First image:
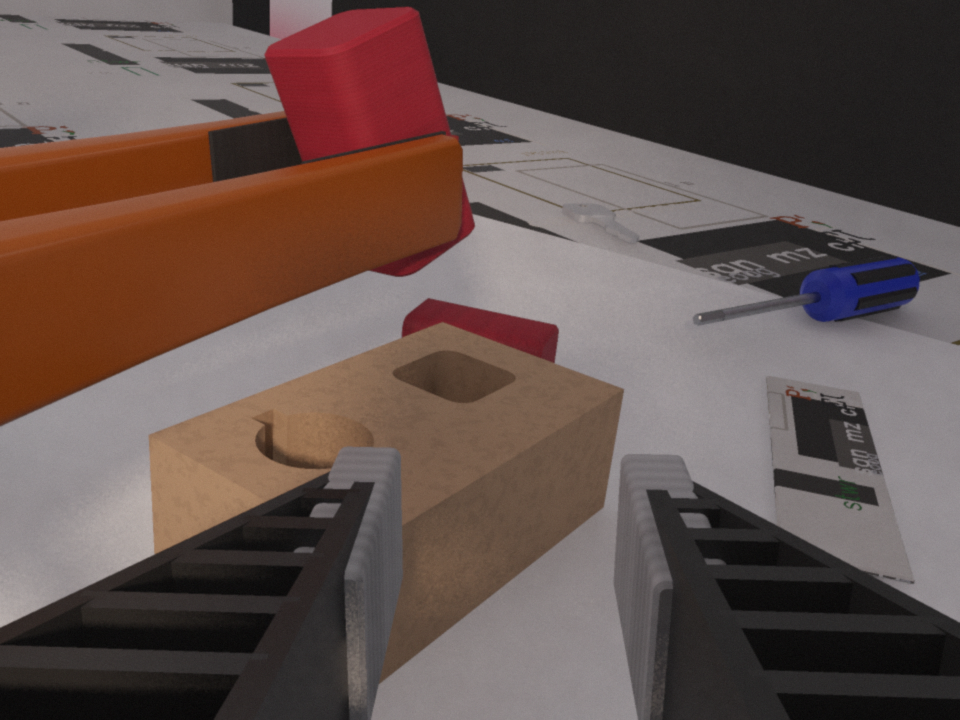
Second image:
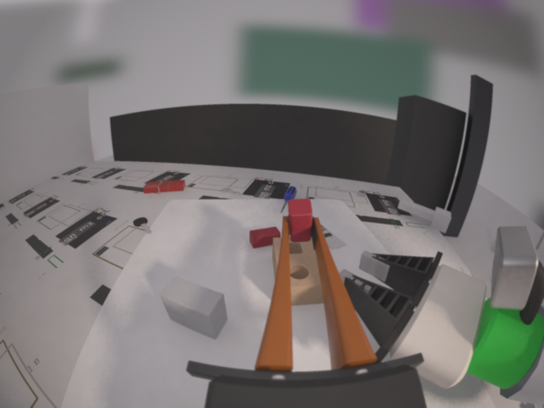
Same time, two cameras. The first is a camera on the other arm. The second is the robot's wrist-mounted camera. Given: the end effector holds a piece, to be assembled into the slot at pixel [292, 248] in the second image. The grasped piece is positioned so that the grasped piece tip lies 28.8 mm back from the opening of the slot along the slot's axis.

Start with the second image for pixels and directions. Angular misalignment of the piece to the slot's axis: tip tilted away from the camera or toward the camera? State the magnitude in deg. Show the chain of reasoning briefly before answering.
If it were straight, the piece would be seen about 58° from end-on
It's seen about 37° from end-on
Its top leans 58 - 37 = 21° toward the camera, so its tip points away from the camera
Answer: away, 21°

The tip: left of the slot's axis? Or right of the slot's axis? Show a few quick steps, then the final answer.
Tip at (300, 234), slot at (292, 248)
Gap along the axis ≈ 28.8 mm
Pushed straight in, it lands at (296, 259)
Its miss has a component of 5.6 px right
Scale that way ≈ 1.01 px/mm
Offset = 5.6 / 1.01 = 5.5 mm
Answer: right

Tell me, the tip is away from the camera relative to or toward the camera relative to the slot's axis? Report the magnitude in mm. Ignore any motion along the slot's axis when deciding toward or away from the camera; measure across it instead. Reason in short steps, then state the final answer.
The second image: tip at (300, 234), slot at (292, 248)
The first image: tip at (407, 246), slot at (454, 375)
Let g be the gap along the axis, d the offset away from the second image's camera, and s the offset to the right in the second image
s ≈ 5.5 mm
In the second image it looks 13.0 mm out along the axis: 0.81 g + 0.59 d - 0.01 s = 13.0
In the first image it looks -9.4 mm across the axis (right is positive): 0.76 d + 0.65 s = -9.4
Solving: g = 28.6 mm, d = -17.1 mm
Answer: toward, 17.1 mm

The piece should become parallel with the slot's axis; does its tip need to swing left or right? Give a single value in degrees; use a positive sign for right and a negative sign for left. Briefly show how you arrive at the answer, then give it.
Tip at (300, 234)
30 mm back along its center line: (300, 210)
If it were straight, that would be at (304, 203)
The difference has a component of 3.4 px left
At about 1.25 px/mm, that's 3.4 / 1.25 = 2.7 mm
Its top leans asin(2.7 / 30) = 5° that way, so its tip points right
Answer: -5

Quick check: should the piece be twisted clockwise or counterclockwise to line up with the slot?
counterclockwise

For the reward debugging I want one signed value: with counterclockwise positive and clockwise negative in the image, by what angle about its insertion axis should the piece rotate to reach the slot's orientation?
6°
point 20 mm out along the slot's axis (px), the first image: (464, 273)
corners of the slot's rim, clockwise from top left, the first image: (383, 373), (446, 347), (523, 377), (464, 407)
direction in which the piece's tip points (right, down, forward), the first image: [0.24, 0.82, 0.52]
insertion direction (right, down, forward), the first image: [-0.10, 0.91, 0.40]
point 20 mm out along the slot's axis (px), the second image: (294, 231)
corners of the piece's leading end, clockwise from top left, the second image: (290, 227), (308, 226), (310, 241), (291, 242)
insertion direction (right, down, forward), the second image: [-0.05, 0.91, 0.42]
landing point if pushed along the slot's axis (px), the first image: (396, 407)

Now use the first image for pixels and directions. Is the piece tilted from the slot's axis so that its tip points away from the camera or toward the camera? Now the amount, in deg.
away, 9°

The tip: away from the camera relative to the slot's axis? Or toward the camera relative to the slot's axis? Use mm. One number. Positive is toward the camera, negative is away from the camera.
15.2

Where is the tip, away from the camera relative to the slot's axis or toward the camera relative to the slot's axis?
toward
